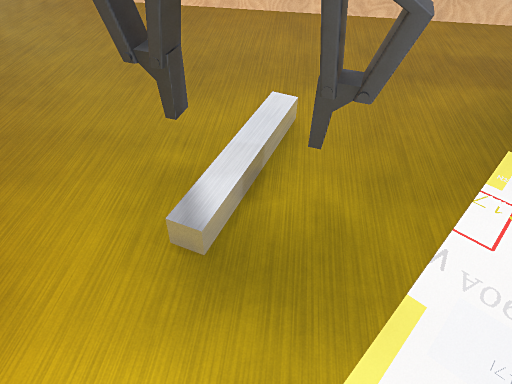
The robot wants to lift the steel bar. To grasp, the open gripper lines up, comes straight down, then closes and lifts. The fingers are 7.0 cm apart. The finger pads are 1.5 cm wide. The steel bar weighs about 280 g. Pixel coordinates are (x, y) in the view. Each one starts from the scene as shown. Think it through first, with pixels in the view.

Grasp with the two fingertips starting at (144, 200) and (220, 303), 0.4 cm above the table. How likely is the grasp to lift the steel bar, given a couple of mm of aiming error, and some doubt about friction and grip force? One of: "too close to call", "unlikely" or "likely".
Way in: clear.
The fingers overlap it by 1.2 cm from their tips.
They only catch its edge, so the first finger pushes it aside.
Answer: unlikely

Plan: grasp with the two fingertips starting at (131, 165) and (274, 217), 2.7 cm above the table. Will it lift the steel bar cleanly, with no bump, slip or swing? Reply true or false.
Way in: clear.
Between the pads: nothing. They close 1.1 cm short of it.
Answer: false

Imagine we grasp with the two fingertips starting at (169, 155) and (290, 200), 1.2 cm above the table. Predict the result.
Way in: clear.
The fingers overlap it by 0.3 cm from their tips.
Width at the pads: 1.8 cm
Once gripped, the pads press on it head-on.
Weight: about 280 g
Center of mass: (245, 157), 2.4 cm horizontally from the middle of where it's gripped
The pads can hold that.
Answer: It's held firmly, and lifts cleanly.

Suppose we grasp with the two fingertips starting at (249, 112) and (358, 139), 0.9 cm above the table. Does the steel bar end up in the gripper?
Way in: clear.
The fingers overlap it by 0.7 cm from their tips.
Width at the pads: 1.9 cm
Once gripped, the pads press on it head-on.
Weight: about 280 g
Center of mass: (245, 157), 4.3 cm horizontally from the middle of where it's gripped
The pads can hold that.
Answer: Yes.

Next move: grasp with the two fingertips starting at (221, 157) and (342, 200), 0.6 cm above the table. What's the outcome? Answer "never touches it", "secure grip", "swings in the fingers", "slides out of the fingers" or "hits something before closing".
Way in: clear.
The fingers overlap it by 1.0 cm from their tips.
Width at the pads: 1.7 cm
Once gripped, the pads press on it head-on.
Weight: about 280 g
Center of mass: (245, 157), 0.4 cm horizontally from the middle of where it's gripped
The pads can hold that.
Answer: secure grip

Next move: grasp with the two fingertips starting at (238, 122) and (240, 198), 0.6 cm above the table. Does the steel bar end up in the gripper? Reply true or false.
Way in: a finger hits the steel bar at (225, 184).
Answer: false

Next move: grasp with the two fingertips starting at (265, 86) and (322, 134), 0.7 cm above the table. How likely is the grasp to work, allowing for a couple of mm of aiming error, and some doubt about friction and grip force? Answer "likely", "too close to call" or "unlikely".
Way in: clear.
The fingers overlap it by 0.9 cm from their tips.
They meet a corner or a slope.
That's too steep for friction to hold.
Answer: unlikely

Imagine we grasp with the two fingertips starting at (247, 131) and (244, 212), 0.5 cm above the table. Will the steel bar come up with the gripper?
Way in: a finger hits the steel bar at (252, 115).
Answer: No
